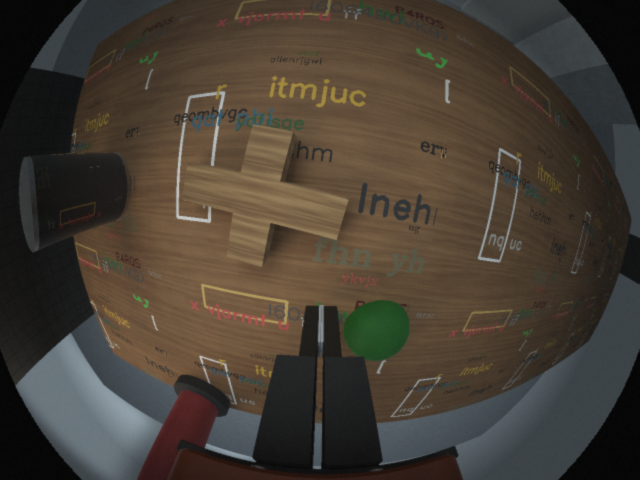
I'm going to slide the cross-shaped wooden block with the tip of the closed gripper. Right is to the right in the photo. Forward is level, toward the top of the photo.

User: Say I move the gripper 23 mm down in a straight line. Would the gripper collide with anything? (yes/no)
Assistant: yes
